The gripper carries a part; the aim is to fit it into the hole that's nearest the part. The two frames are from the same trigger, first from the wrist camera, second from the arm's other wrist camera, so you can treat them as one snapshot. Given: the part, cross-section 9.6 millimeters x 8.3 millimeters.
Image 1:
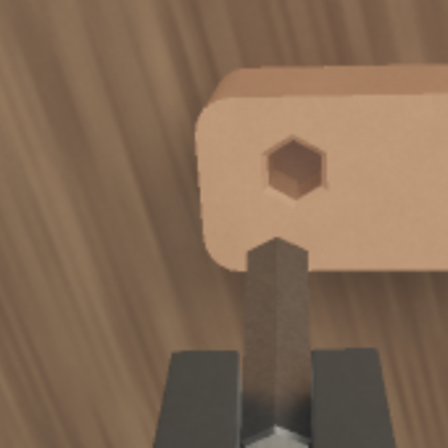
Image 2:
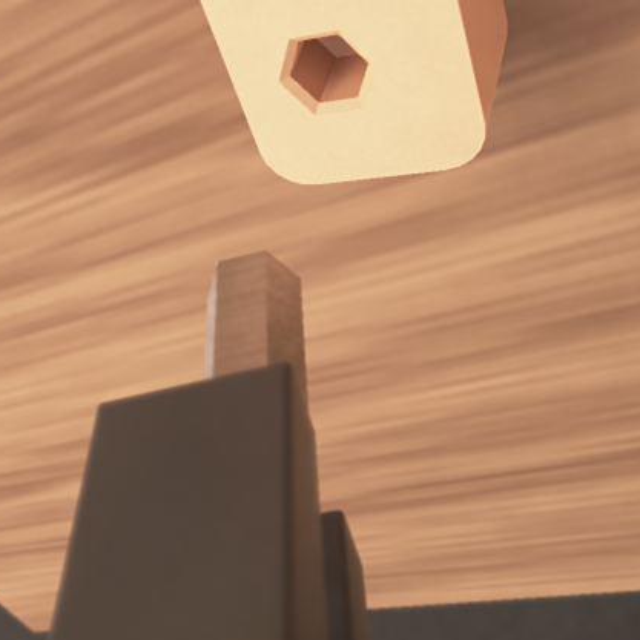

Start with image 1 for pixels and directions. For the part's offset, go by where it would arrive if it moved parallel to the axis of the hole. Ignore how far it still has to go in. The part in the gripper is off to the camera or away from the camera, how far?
Away from the camera, 1.2 mm.
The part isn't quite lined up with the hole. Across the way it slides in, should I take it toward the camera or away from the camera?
toward
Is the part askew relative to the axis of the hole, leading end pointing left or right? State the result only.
left
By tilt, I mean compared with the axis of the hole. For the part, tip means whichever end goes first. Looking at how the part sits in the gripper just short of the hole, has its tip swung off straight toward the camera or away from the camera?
Its tip has swung 16° toward the camera.
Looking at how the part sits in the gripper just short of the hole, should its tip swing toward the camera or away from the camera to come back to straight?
Its tip should swing 16° away from the camera.
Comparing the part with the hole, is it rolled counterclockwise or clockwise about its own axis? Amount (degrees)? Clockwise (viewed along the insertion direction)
clockwise, 2°
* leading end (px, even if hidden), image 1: (278, 262)
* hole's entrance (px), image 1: (294, 172)
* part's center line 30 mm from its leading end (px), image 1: (277, 417)
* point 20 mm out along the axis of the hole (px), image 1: (284, 210)
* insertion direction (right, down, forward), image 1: [0.06, -0.50, 0.87]
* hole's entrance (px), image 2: (326, 74)
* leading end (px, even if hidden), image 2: (253, 285)
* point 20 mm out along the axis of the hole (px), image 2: (287, 175)
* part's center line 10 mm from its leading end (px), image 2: (253, 349)
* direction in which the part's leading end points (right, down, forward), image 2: [0.02, -0.64, 0.77]
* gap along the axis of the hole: 38.6 mm
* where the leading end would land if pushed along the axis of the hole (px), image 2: (336, 68)
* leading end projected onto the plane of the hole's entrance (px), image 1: (297, 180)
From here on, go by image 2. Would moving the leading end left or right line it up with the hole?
left
